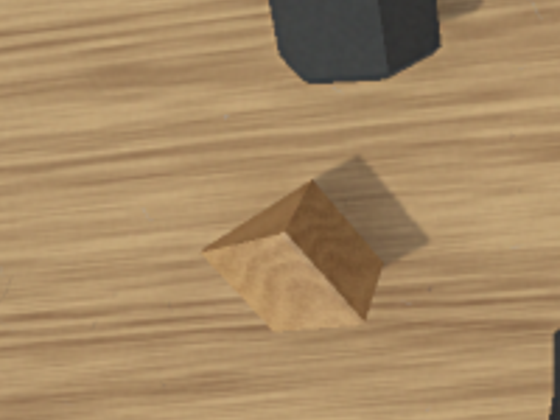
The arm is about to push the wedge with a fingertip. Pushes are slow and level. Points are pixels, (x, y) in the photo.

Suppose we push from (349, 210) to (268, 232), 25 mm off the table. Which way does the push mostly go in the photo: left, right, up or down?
left

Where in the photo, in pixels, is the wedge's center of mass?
(300, 265)

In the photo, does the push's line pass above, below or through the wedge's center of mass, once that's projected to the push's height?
Above it

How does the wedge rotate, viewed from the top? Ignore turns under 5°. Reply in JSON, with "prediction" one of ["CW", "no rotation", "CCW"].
{"prediction": "CCW"}
